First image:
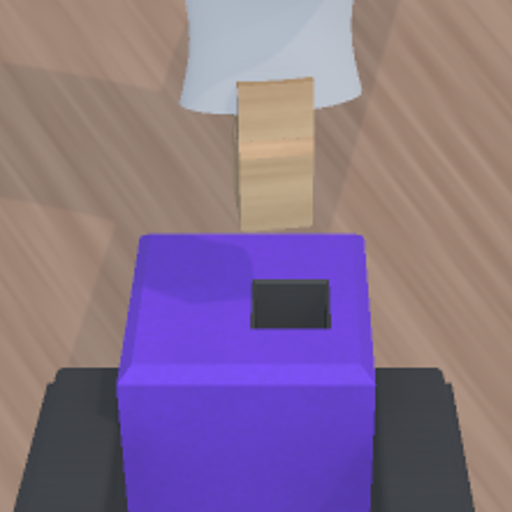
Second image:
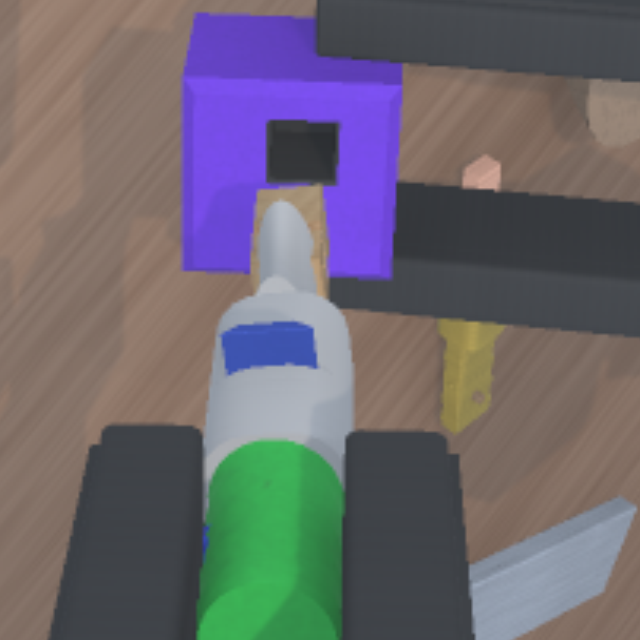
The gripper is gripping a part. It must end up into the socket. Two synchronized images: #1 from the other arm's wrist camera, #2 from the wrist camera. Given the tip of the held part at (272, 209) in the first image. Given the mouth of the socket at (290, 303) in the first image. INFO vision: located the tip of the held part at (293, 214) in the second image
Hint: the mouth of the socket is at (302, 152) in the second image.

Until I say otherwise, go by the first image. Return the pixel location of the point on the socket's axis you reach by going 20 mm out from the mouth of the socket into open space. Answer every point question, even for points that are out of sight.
(290, 119)
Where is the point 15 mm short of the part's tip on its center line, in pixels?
(271, 62)
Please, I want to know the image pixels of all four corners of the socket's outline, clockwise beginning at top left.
(255, 281), (325, 281), (327, 326), (254, 326)
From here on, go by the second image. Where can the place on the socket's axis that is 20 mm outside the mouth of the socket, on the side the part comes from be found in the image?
(297, 249)
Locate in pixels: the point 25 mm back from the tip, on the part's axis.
(285, 353)
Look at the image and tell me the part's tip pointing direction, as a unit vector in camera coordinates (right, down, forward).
[0.04, -0.45, 0.89]
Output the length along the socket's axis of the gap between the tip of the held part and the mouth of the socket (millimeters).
10.2
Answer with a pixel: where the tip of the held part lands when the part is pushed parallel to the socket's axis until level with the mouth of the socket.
(296, 167)
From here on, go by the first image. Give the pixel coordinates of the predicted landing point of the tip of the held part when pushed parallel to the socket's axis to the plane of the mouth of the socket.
(273, 299)
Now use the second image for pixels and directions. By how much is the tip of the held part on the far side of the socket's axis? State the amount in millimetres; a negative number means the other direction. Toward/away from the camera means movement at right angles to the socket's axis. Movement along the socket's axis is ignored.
1.7
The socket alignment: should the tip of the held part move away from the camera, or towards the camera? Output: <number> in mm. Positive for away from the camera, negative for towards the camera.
-1.7
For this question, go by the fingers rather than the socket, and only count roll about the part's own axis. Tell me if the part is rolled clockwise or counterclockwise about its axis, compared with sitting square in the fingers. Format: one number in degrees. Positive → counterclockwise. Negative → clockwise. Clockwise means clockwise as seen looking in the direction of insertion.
7
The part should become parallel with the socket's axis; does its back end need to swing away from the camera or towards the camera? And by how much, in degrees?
0 deg
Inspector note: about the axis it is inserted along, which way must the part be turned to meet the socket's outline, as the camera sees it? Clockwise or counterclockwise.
clockwise
